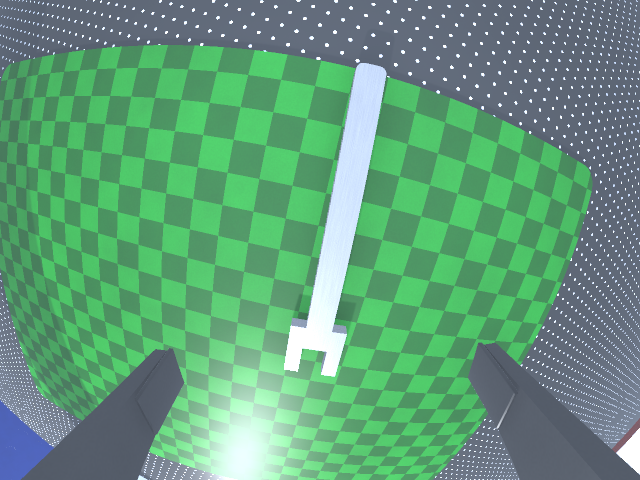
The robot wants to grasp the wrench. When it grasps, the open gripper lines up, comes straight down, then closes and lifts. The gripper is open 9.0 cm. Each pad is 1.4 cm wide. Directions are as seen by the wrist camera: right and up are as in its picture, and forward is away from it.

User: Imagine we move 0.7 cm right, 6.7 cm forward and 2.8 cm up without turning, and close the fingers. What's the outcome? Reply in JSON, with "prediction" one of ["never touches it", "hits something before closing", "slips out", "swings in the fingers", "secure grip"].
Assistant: {"prediction": "secure grip"}
